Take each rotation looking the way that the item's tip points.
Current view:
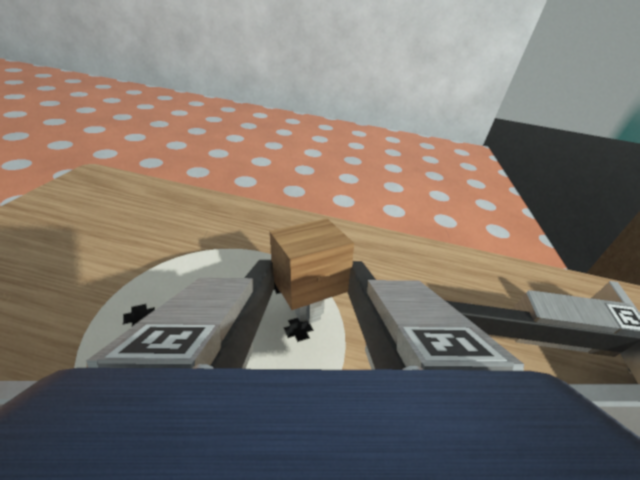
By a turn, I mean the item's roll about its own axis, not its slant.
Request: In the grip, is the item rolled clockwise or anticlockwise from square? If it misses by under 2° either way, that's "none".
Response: anticlockwise
